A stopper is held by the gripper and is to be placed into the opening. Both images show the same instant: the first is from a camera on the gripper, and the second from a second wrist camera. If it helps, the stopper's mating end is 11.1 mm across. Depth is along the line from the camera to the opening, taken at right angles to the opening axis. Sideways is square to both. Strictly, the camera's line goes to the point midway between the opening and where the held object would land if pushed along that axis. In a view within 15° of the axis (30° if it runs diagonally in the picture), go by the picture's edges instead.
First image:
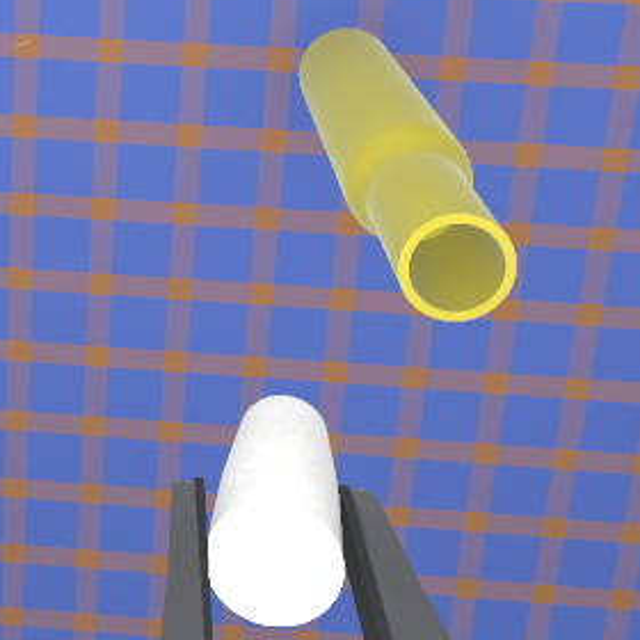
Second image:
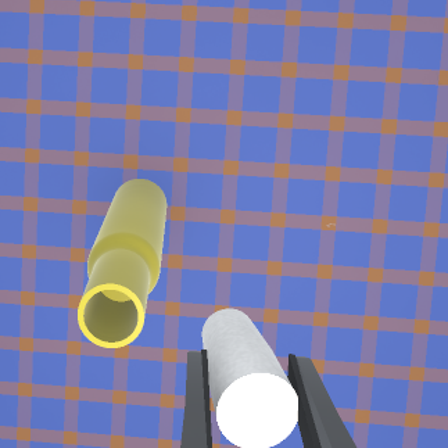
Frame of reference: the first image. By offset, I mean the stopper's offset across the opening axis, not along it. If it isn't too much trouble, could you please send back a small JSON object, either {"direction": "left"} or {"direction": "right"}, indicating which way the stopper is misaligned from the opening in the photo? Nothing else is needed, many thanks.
{"direction": "left"}
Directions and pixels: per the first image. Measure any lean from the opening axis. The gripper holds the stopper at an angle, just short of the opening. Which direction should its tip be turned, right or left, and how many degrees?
Left, 6 degrees
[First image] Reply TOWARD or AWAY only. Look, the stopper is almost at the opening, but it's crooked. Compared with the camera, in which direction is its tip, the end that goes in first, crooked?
AWAY
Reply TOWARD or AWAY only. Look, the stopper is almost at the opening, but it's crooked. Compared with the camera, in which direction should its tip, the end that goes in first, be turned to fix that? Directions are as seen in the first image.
TOWARD
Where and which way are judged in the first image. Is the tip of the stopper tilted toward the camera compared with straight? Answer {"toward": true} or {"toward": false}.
{"toward": false}
